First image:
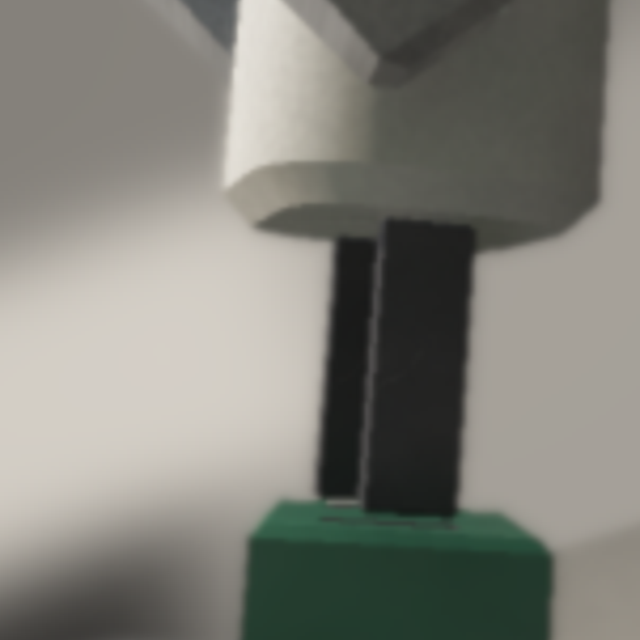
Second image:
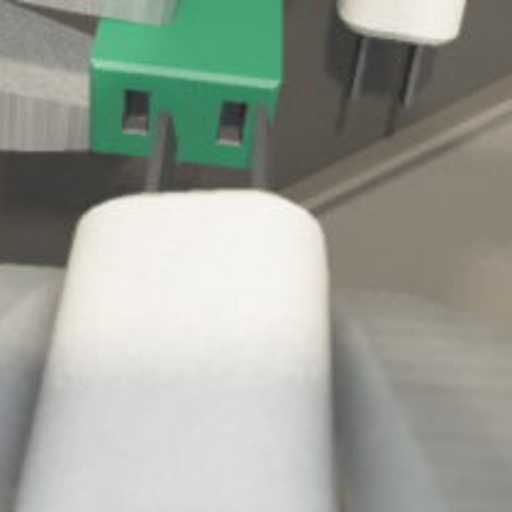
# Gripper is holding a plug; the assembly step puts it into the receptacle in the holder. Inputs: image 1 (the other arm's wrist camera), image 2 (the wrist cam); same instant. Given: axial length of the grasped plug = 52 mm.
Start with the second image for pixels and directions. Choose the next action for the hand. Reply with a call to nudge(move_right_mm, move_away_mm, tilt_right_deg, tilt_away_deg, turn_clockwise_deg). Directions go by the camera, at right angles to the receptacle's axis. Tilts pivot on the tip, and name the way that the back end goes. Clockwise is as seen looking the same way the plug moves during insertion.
nudge(-4.2, 0.2, 0, -1, 15)

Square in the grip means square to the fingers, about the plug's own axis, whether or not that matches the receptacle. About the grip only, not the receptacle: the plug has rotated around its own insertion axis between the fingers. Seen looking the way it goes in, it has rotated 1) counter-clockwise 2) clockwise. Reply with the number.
1

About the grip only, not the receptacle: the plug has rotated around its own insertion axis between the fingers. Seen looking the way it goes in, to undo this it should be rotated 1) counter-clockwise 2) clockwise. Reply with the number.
2
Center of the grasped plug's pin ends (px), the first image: [381, 507]
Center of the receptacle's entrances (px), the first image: [386, 515]
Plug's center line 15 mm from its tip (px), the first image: [397, 285]
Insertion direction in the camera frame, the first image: [-0.06, 0.99, -0.16]
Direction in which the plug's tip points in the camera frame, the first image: [-0.07, 0.98, -0.16]
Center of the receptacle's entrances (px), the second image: [183, 118]
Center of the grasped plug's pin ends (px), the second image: [215, 121]
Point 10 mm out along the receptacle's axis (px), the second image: [176, 178]
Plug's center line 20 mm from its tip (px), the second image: [204, 253]
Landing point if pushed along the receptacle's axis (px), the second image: [215, 120]
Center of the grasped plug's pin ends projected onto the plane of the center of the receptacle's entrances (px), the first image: [380, 510]

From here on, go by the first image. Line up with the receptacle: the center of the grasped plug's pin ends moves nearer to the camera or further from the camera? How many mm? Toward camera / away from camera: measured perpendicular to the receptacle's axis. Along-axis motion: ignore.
4.2 mm nearer

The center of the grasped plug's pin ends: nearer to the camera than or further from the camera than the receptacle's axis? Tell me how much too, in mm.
4.2 mm further
